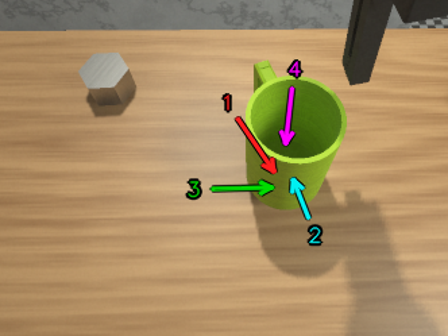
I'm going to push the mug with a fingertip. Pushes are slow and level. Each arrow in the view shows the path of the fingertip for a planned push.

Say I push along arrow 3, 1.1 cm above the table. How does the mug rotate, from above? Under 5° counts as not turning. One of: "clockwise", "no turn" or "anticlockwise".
anticlockwise
